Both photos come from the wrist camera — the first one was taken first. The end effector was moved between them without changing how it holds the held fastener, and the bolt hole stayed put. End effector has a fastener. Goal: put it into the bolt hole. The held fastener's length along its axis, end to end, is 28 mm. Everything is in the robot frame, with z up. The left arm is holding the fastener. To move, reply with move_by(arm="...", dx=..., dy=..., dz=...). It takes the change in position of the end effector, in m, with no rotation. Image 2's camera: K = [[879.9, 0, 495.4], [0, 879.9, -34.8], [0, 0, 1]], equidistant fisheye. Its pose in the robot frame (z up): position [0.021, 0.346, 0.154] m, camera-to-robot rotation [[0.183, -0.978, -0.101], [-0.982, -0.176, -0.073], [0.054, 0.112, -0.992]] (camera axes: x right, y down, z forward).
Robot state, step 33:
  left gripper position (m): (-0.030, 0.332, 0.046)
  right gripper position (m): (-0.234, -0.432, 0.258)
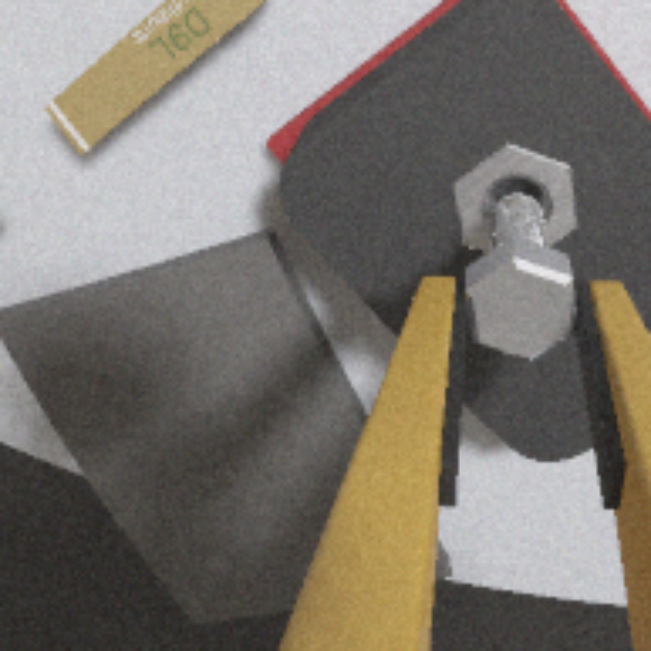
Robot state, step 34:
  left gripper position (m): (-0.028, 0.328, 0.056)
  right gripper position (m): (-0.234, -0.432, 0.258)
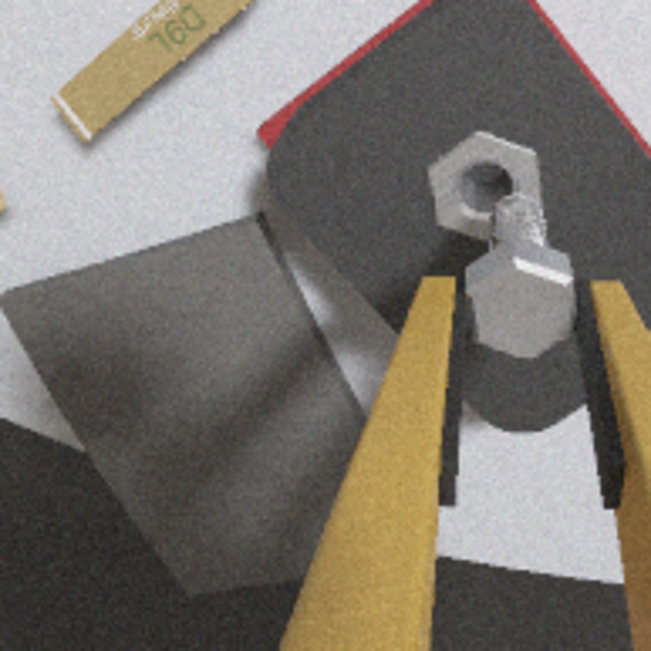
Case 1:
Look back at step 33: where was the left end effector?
(-0.030, 0.332, 0.046)
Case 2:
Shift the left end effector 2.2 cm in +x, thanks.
move_by(arm="left", dx=0.022, dy=0.000, dz=0.000)
